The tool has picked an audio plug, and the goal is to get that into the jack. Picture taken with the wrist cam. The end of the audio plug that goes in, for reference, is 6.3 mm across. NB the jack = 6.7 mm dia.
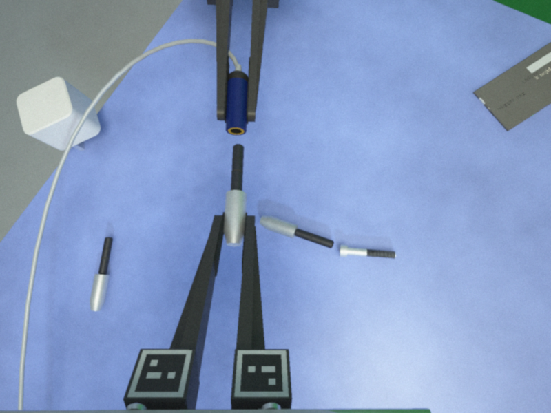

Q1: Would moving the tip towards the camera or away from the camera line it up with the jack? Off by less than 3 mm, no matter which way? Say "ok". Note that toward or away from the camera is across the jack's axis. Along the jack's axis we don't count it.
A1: ok
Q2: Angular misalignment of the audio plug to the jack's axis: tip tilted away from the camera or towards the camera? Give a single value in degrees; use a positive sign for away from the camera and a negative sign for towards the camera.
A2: 8
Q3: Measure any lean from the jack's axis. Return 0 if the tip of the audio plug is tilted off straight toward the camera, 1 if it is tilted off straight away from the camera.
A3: 1
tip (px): [238, 145]
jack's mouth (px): [236, 131]
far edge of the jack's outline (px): [236, 133]
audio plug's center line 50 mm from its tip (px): [234, 229]
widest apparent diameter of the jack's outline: 12 px
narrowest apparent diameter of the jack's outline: 5 px
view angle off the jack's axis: 65°
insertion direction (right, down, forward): [0.01, -0.97, 0.24]
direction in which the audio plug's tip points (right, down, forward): [0.01, -0.93, 0.36]
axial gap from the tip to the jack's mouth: 9.7 mm
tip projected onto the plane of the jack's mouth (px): [239, 130]
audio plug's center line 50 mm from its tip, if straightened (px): [235, 232]
